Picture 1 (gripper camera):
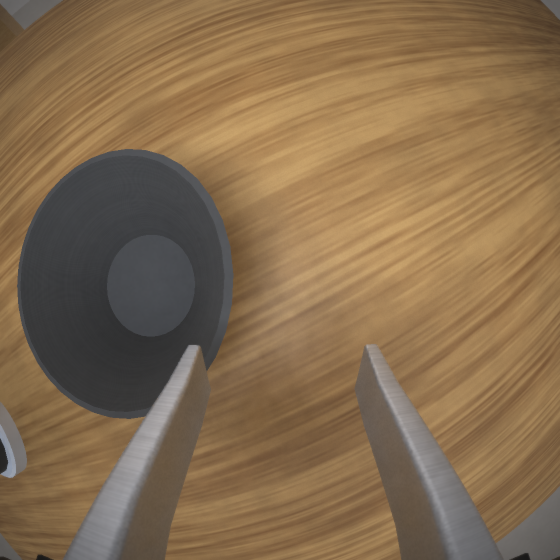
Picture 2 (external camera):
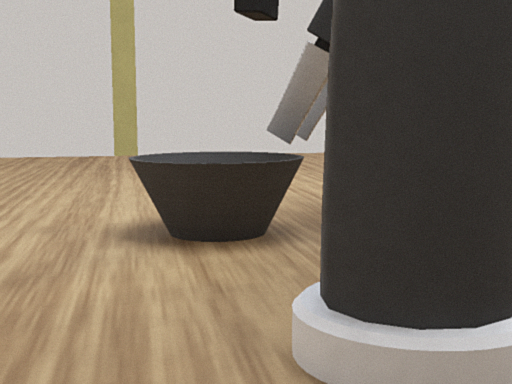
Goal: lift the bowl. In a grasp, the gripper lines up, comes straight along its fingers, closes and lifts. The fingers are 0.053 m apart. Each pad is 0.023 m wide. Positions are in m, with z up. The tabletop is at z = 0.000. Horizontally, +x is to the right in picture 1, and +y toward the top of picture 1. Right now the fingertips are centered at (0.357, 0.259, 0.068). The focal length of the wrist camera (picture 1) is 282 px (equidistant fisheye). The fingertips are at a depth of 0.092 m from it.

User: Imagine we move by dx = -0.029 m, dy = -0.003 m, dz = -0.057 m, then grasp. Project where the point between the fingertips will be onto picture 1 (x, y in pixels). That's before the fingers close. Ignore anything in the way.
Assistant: (229, 348)

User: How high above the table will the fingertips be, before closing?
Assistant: 0.012 m

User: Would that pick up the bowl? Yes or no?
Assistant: No
